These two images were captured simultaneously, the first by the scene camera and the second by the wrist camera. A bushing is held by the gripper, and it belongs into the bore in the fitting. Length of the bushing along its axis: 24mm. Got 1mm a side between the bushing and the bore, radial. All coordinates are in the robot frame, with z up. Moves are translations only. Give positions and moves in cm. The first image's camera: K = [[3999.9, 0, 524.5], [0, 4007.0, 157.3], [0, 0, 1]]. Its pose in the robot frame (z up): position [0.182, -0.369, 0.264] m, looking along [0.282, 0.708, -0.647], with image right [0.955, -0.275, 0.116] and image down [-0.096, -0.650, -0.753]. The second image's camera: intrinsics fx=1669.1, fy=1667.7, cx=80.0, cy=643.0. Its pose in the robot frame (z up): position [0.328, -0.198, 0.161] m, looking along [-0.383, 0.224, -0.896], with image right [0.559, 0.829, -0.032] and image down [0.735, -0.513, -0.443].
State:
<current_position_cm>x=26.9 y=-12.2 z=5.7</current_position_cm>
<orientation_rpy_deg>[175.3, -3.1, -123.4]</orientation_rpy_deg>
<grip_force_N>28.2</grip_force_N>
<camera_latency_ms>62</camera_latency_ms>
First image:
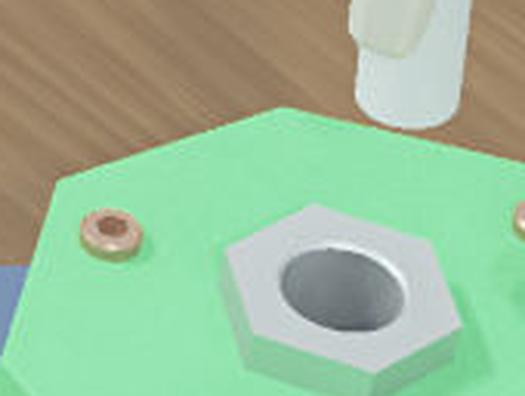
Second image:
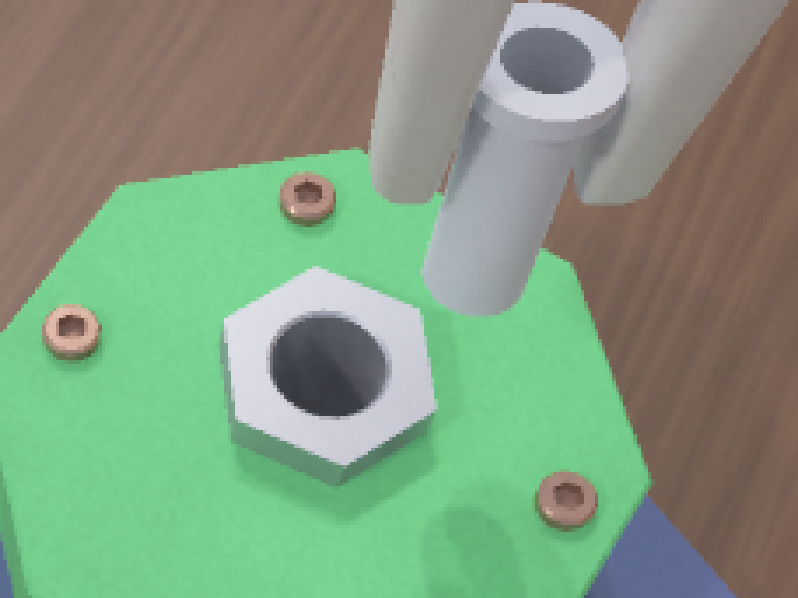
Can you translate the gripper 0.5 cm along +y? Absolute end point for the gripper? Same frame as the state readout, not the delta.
x=26.9 y=-11.7 z=5.7
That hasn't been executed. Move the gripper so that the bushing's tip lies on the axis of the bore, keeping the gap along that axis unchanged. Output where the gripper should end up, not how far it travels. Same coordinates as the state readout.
x=26.4 y=-13.1 z=5.8
